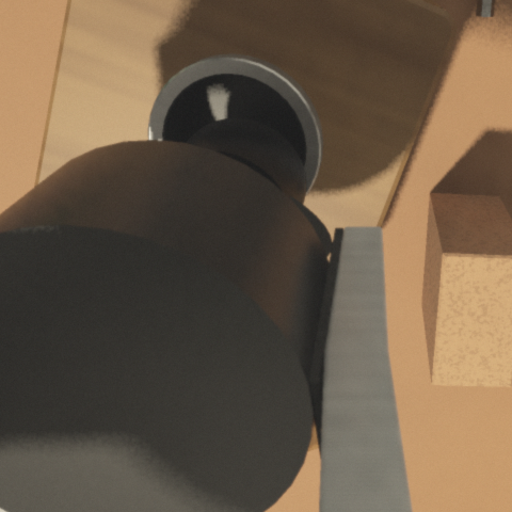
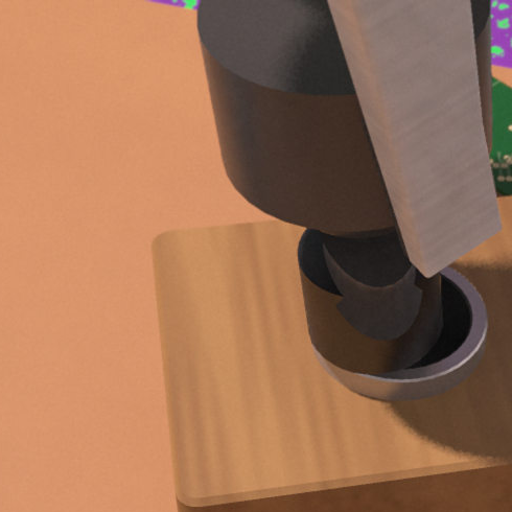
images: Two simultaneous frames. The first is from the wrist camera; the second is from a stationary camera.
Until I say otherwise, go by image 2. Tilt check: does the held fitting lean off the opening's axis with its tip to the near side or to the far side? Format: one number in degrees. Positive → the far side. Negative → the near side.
1
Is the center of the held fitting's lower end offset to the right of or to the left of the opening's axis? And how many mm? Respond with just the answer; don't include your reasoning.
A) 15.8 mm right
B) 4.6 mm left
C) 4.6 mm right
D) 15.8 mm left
B
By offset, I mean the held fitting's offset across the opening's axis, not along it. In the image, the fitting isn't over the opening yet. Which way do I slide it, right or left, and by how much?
Right, 4.6 mm
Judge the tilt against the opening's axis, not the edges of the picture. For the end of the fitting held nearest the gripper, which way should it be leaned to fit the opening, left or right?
right
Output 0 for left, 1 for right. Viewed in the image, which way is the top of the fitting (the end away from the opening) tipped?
0
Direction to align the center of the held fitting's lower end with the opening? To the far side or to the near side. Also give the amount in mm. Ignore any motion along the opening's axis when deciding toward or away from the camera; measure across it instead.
far side, 4.8 mm
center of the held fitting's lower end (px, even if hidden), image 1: (244, 178)
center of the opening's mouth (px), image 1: (235, 146)
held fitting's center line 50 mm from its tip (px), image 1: (174, 298)
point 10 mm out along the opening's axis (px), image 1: (225, 158)
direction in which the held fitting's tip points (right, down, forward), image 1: [-0.02, -0.49, 0.87]
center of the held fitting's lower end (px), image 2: (375, 326)
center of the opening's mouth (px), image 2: (399, 314)
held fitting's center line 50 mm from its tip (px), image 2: (356, 129)
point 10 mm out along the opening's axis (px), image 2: (401, 279)
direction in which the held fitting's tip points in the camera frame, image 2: [0.03, 0.70, 0.71]
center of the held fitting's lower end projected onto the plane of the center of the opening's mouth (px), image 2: (375, 330)
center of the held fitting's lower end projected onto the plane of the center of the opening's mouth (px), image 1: (245, 176)
